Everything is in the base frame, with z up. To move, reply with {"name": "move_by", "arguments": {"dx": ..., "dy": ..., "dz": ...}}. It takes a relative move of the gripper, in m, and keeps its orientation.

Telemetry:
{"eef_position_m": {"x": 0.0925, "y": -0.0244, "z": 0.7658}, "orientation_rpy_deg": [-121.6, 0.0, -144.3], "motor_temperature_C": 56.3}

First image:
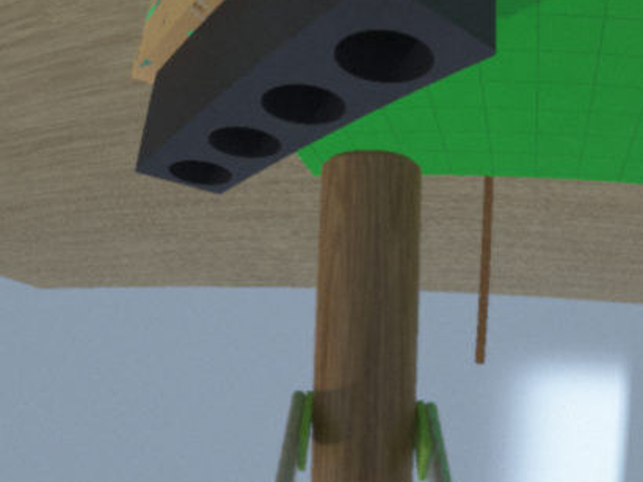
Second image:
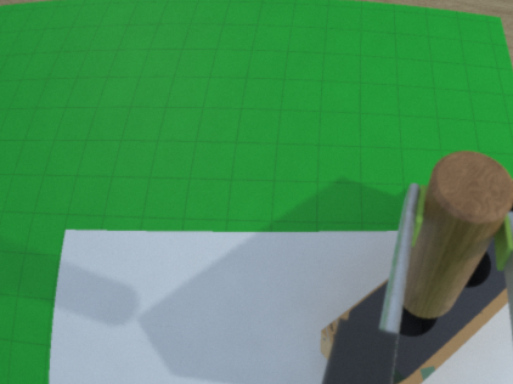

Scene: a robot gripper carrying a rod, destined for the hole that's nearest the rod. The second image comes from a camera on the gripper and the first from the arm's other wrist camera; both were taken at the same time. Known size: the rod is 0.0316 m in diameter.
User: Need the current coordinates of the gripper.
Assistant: {"x": 0.0925, "y": -0.0244, "z": 0.7658}

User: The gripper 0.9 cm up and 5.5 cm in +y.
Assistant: {"name": "move_by", "arguments": {"dx": 0.0000, "dy": 0.0550, "dz": 0.0090}}
